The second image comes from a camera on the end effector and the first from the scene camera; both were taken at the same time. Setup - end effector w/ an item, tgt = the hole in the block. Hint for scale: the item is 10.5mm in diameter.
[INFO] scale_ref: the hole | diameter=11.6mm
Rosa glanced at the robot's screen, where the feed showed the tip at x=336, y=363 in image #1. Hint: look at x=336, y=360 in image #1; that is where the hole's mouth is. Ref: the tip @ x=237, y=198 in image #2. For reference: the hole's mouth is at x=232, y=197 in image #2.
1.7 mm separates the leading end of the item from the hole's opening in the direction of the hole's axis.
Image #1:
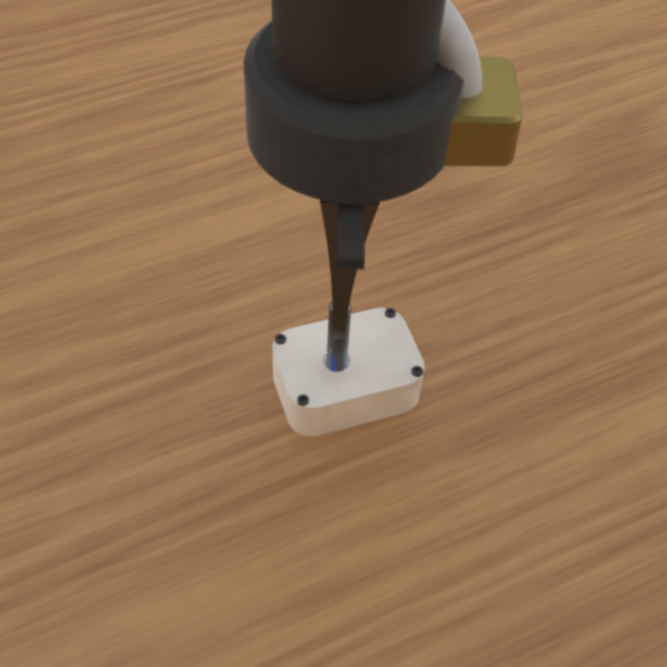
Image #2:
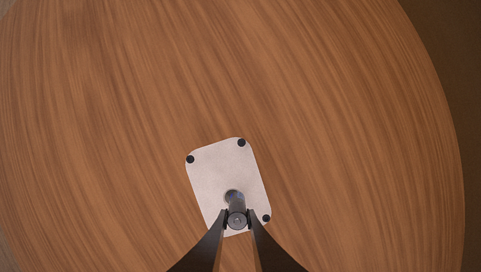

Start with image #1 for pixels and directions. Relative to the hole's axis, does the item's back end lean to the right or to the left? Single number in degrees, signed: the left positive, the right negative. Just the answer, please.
0
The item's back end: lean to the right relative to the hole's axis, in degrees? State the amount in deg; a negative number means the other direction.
0
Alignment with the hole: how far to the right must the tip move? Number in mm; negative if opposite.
0
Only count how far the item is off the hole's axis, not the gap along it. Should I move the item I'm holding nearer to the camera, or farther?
I should move it farther.
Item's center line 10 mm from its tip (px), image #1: x=337, y=351
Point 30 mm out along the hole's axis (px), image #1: x=338, y=322
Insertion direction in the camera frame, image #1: [-0.03, 0.61, 0.79]
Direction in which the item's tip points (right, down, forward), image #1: [-0.03, 0.61, 0.79]
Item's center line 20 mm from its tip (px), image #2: x=237, y=206
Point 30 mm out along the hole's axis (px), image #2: x=231, y=211
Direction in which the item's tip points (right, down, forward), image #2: [0.00, 0.02, 1.00]
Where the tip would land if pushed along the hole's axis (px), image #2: x=237, y=197
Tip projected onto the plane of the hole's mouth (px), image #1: x=336, y=365
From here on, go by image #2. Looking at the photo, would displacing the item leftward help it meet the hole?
Yes
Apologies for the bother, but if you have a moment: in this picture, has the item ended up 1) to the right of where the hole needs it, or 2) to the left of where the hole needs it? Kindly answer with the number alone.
1
